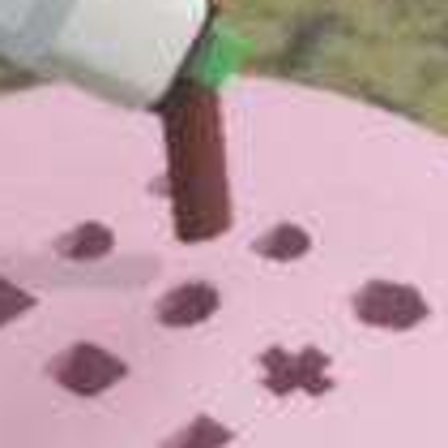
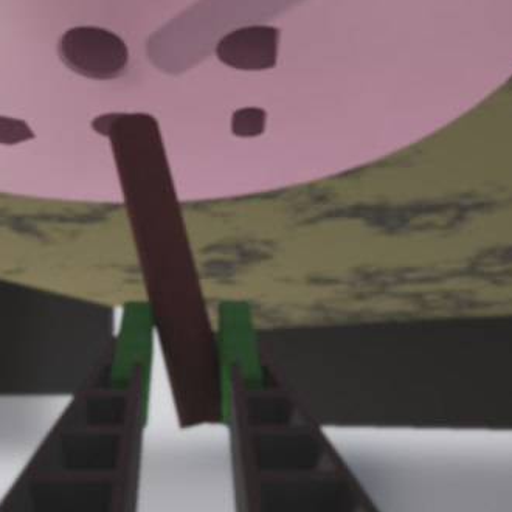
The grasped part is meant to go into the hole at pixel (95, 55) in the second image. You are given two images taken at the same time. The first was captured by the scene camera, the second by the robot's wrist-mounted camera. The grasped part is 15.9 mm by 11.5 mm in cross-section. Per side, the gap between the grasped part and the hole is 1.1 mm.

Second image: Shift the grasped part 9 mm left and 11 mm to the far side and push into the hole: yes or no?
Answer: No. That move goes the wrong way. Tilt the grasped part's rear end 14 degrees left and 3 degrees to the far side, pivoting on its tip. Roll it 3 degrees counterclockwise, as seen from its rear end. Move the grasped part 9 mm left and 11 mm to the near side. Then guide it straight in.
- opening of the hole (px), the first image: [184, 303]
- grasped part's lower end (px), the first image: [203, 229]
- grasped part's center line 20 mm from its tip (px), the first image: [195, 150]
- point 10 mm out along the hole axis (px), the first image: [188, 268]
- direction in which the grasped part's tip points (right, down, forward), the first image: [0.18, 0.81, 0.57]
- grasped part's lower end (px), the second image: [133, 130]
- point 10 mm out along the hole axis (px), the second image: [93, 99]
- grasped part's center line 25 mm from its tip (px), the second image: [159, 234]
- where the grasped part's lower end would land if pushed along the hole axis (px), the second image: [134, 84]
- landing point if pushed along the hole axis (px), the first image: [199, 267]
